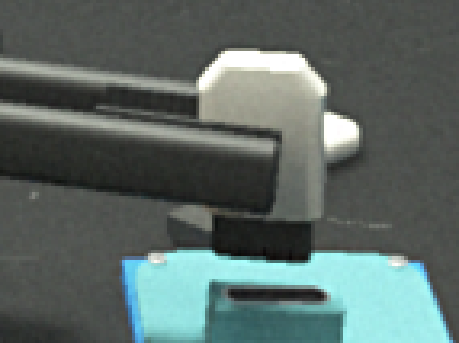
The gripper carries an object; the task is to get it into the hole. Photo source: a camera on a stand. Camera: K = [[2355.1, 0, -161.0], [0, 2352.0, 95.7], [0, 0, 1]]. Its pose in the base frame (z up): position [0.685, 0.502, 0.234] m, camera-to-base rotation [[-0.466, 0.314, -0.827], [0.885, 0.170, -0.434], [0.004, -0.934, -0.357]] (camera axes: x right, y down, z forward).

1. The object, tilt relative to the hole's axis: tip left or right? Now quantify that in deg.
4° right

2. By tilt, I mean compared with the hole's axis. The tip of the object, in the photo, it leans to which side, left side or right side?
right

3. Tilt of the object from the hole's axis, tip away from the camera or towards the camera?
Away

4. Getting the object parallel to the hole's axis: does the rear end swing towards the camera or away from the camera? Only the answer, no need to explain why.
Away

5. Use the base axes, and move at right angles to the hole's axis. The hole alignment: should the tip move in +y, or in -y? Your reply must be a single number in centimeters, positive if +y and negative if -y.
0.3

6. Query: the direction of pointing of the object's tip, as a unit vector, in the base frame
[-0.20, 0.00, -0.98]

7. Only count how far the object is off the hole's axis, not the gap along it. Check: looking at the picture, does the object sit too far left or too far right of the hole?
Too far left

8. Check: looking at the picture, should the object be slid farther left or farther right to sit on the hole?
Farther right

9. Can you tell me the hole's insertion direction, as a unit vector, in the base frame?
[-0.09, -0.04, -0.99]

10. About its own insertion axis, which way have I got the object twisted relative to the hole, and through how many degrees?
Clockwise, through 15 degrees.

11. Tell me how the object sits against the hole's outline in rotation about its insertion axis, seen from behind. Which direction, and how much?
Clockwise, 15 degrees

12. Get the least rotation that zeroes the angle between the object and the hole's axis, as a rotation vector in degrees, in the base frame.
[-3, -7, 1]
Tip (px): [262, 254]
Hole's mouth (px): [276, 294]
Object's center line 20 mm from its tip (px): [262, 174]
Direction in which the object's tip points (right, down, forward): [0.09, 0.85, 0.52]
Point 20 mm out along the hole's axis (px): [284, 211]

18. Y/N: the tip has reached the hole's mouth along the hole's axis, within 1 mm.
No
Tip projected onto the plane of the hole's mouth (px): [258, 294]
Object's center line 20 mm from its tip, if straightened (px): [270, 170]
